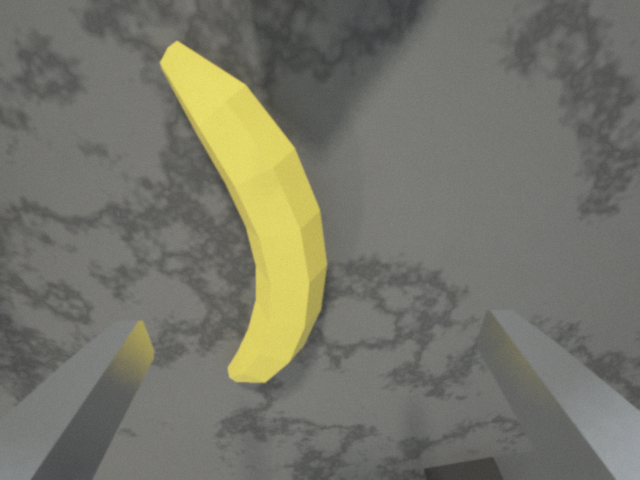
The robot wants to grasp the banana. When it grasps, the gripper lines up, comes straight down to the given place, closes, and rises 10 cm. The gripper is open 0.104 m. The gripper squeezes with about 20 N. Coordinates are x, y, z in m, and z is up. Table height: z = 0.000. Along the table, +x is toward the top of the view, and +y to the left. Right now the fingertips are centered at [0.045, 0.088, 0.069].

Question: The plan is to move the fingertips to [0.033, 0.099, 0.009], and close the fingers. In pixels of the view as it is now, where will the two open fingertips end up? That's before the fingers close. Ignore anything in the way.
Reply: [186, 261] and [397, 256]

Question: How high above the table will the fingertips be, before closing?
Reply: 0.009 m

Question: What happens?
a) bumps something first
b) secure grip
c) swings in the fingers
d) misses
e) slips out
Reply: b

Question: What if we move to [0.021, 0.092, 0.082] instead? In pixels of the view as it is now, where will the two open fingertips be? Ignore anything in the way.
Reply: [139, 422] and [469, 411]

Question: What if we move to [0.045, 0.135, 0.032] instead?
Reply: [73, 269] and [327, 263]
